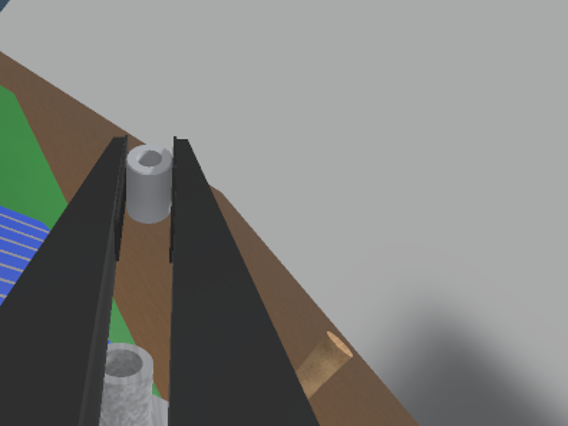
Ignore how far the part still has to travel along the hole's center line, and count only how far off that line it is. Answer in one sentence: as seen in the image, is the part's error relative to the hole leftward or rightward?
Its error is rightward.
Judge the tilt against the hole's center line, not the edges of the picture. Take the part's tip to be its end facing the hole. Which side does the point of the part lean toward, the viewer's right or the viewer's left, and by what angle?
The viewer's right, 2.6°
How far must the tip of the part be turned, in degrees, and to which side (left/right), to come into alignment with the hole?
2.6 degrees, left
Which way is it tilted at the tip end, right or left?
right
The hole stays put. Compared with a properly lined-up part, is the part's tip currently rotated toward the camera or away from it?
The tip is rotated 22.6° away from the camera.
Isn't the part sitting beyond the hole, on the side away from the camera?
Yes
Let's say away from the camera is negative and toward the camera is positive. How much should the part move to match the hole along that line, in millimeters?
+7.9 mm
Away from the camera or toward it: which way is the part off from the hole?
away
